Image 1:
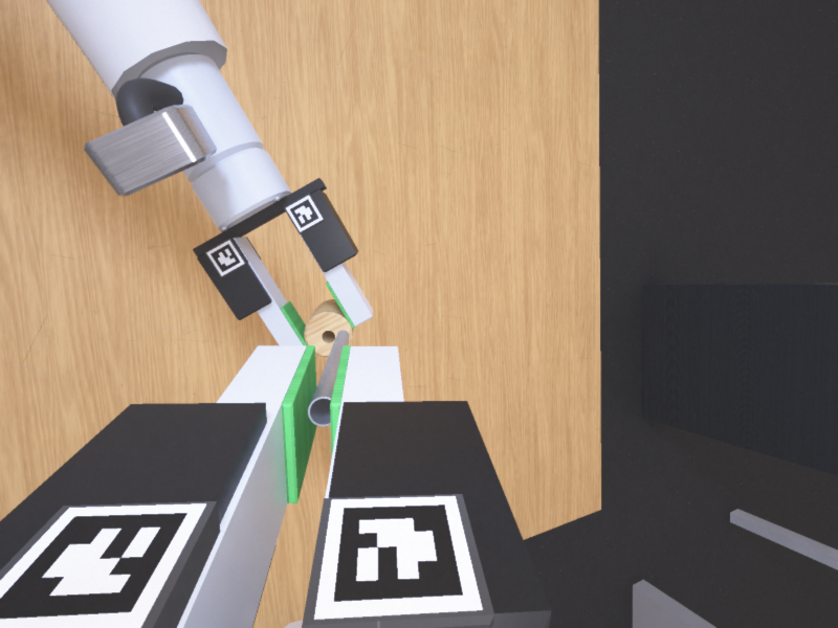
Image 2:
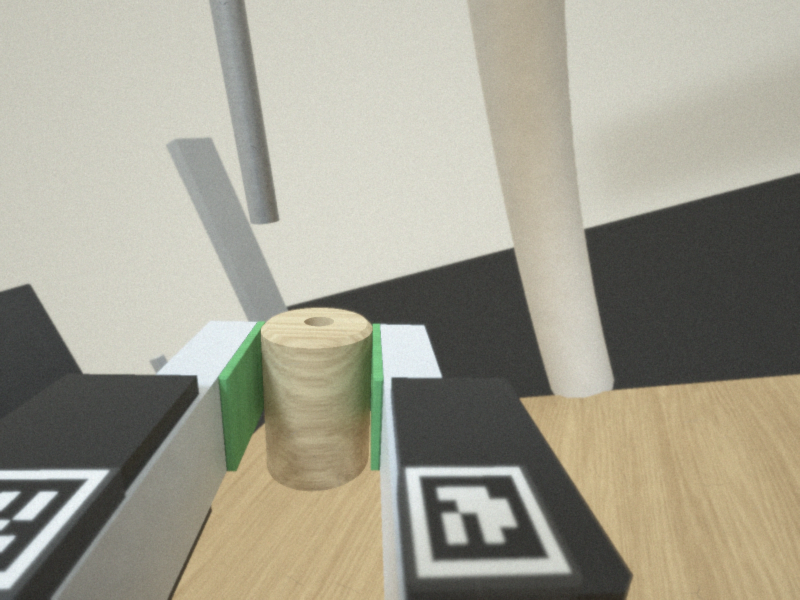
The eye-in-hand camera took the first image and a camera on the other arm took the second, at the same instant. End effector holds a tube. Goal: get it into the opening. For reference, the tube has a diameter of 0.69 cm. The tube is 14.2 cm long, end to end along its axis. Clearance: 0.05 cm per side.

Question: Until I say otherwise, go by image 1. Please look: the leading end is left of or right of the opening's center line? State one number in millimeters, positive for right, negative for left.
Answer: +7.8
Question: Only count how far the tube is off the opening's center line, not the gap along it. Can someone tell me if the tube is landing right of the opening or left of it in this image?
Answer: It's landing right of it.
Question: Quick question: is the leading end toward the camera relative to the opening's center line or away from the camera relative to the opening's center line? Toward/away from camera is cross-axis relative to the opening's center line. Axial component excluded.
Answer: toward
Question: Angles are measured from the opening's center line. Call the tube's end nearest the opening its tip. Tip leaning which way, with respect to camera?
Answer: Away from the camera.
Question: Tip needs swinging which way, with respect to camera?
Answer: Toward the camera.
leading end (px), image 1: (343, 336)
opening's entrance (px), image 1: (328, 336)
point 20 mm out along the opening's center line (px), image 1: (325, 346)
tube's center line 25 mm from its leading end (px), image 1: (341, 342)
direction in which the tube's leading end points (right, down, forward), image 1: [-0.14, -0.07, 0.99]
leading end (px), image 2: (265, 221)
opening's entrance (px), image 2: (319, 321)
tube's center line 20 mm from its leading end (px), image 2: (249, 133)
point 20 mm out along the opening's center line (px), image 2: (318, 246)
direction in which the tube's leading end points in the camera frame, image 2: [0.05, 0.92, 0.38]
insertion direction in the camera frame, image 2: [-0.05, 0.96, 0.27]
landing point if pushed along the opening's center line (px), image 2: (269, 322)
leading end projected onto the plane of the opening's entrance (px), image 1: (345, 324)
